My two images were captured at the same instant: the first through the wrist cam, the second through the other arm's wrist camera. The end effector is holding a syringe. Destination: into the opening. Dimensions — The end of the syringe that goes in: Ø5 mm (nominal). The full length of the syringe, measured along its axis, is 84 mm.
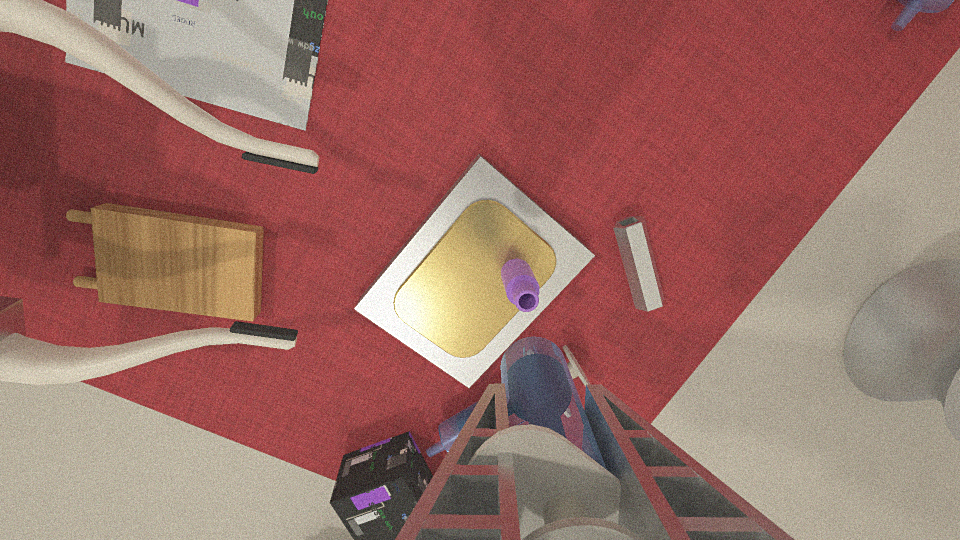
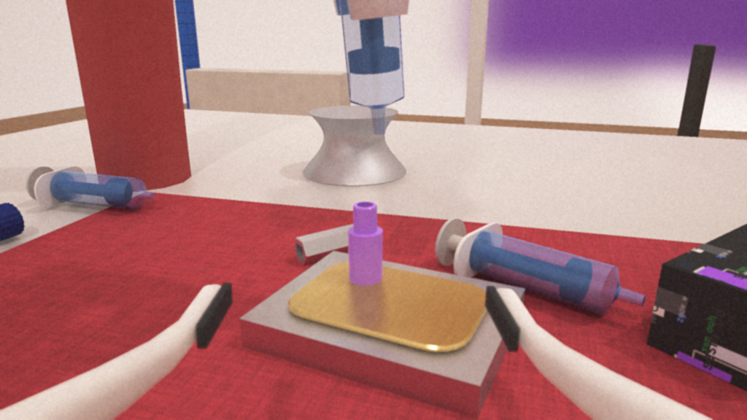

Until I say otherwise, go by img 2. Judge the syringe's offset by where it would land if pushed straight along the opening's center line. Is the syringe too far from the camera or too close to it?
Too close to the camera, by 2.2 mm.
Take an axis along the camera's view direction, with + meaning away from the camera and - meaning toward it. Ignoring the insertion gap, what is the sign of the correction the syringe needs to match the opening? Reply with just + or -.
+
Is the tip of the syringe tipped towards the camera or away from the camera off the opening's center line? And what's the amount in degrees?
away, 6°
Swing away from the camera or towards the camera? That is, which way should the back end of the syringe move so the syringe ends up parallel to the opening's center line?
away
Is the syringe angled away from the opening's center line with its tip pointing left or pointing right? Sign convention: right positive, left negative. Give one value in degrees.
+4
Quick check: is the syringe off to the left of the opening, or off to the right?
It's off to the right.
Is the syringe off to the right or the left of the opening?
It's off to the right.
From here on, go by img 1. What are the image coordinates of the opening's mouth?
(527, 301)
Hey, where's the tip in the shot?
(529, 349)
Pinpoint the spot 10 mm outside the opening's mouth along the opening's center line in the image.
(531, 313)
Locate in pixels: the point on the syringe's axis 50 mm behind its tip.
(550, 447)
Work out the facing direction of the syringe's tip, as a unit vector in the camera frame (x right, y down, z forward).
[0.01, -0.24, 0.97]
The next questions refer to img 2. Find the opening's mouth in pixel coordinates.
(365, 204)
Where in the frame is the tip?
(379, 133)
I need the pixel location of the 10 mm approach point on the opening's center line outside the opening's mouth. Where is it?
(364, 178)
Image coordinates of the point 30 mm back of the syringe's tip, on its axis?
(372, 43)
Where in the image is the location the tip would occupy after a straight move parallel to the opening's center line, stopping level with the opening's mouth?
(379, 206)
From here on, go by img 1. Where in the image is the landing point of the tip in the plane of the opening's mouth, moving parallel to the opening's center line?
(517, 313)
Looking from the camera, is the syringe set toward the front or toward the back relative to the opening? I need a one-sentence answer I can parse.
It is set toward the back.
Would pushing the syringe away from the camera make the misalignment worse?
Yes
